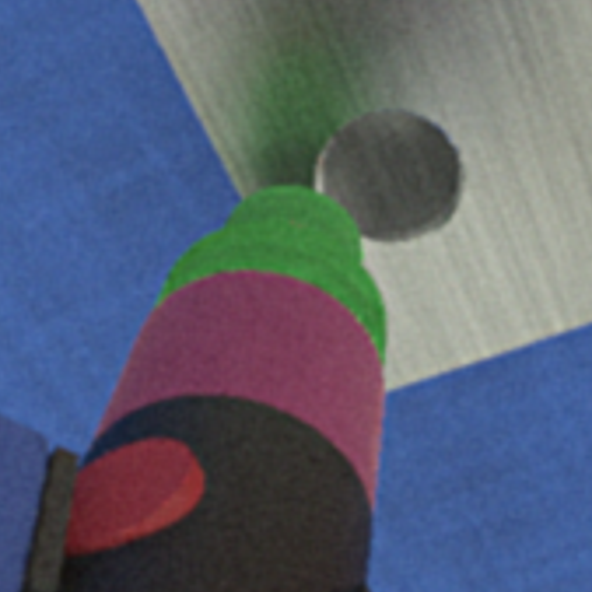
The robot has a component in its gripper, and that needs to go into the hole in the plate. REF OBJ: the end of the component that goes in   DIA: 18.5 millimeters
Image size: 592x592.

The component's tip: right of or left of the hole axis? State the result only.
left
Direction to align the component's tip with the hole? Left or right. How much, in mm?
12.0 mm right
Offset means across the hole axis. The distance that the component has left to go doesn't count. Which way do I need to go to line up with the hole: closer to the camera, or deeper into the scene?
Closer to the camera.
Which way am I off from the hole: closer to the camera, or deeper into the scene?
Deeper into the scene.
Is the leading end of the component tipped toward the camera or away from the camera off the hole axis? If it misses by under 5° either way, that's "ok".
ok
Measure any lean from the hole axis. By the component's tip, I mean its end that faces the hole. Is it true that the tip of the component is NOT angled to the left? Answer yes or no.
yes
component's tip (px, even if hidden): (296, 236)
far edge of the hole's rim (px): (385, 244)
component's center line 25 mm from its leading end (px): (271, 331)
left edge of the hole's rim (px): (319, 175)
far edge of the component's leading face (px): (294, 282)
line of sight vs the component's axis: 26°
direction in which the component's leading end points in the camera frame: [0.07, -0.57, 0.82]
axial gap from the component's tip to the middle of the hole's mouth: 8.2 mm
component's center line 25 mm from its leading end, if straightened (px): (282, 339)
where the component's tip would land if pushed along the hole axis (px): (299, 207)
